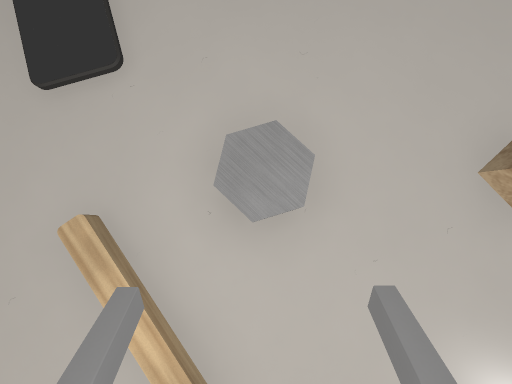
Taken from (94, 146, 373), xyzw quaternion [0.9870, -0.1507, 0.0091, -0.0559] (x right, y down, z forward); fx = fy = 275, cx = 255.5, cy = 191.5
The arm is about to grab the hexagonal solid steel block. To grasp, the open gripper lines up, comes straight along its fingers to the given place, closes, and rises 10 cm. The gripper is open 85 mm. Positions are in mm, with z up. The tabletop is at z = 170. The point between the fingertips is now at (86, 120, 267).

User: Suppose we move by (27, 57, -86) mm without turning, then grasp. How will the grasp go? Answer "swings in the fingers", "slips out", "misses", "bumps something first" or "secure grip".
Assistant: secure grip

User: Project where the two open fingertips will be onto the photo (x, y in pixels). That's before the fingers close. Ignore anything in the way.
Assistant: (208, 174) and (329, 173)

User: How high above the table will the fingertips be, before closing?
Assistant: 12 mm
